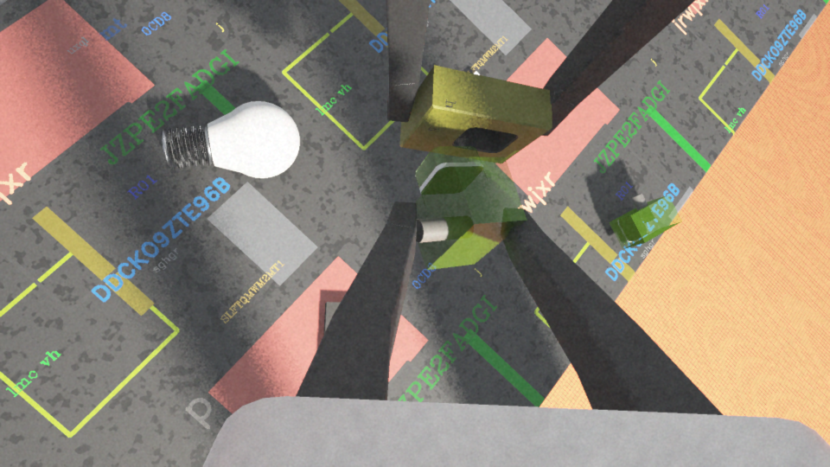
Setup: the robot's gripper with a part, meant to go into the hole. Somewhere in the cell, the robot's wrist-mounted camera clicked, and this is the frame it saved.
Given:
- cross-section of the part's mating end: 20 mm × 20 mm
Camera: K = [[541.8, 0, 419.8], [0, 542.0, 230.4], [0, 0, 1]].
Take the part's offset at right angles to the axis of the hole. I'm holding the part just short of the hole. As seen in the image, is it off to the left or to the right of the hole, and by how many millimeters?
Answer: To the left, 15.2 mm
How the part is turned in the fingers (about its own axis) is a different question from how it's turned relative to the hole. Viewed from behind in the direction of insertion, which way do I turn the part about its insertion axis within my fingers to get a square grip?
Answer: Anticlockwise
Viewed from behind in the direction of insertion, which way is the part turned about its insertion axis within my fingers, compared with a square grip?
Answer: Clockwise
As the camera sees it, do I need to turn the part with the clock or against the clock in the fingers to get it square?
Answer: against
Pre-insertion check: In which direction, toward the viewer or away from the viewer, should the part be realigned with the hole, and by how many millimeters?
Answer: Away from the viewer, 4.0 mm
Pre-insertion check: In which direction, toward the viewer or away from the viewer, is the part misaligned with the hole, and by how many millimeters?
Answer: Toward the viewer, 4.0 mm
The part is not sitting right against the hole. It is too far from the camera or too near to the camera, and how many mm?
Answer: Too near to the camera, by 4.0 mm.
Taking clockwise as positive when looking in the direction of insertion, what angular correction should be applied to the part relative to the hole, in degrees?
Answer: -7°
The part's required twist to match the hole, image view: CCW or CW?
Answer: CCW
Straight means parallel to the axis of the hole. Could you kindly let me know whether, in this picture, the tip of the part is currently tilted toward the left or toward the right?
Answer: The tip is tilted toward the left.
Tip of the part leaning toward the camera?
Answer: No
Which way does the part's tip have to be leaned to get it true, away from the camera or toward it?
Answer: Toward
